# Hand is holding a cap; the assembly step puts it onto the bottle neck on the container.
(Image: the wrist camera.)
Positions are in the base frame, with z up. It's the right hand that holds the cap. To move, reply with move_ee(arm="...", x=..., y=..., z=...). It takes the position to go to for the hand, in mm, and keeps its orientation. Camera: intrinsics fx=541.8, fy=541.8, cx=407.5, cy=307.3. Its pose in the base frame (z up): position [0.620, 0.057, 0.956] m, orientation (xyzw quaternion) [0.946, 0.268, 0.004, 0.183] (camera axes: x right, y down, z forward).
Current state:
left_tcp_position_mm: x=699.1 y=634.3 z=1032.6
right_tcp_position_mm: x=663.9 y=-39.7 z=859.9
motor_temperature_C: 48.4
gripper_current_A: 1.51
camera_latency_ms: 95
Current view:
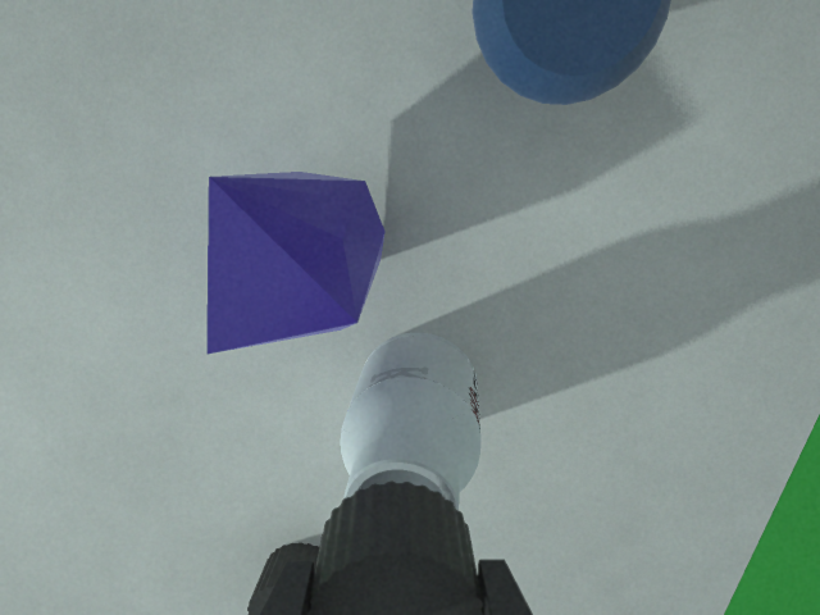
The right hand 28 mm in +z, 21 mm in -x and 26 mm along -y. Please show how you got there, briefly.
Now at x=663.9 y=-39.7 z=859.9
Move by x=-21.0 y=-26.0 z=28.0
x: 663.9 - 21.0 = 642.9
y: -39.7 - 26.0 = -65.7
z: 859.9 + 28.0 = 887.9
Answer: move_ee(arm="right", x=642.9, y=-65.7, z=887.9)
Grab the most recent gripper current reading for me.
1.51 A
